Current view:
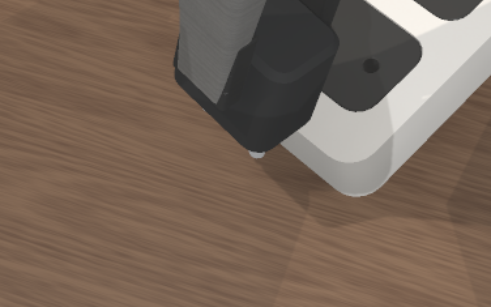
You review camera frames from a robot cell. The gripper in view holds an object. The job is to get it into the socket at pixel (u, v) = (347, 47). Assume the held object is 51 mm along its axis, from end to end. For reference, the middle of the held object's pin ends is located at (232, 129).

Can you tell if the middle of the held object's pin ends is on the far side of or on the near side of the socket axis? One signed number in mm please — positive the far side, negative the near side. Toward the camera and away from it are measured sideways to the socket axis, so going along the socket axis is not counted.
-22.6
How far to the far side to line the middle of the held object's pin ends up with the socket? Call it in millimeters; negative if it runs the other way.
22.6
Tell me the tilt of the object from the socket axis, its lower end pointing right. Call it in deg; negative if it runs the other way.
-20
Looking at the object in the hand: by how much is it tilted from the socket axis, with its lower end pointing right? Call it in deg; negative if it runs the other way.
-20
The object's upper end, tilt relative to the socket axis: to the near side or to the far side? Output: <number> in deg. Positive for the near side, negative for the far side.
-1
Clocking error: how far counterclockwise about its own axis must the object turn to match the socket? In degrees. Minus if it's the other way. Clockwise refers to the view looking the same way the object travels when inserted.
0
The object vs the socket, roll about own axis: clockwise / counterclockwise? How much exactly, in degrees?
0 deg
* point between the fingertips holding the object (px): (251, 52)
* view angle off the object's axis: 35 deg
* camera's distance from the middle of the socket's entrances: 34.9 cm
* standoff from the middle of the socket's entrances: 9.7 mm
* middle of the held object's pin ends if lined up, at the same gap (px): (344, 29)
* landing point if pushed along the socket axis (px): (238, 145)
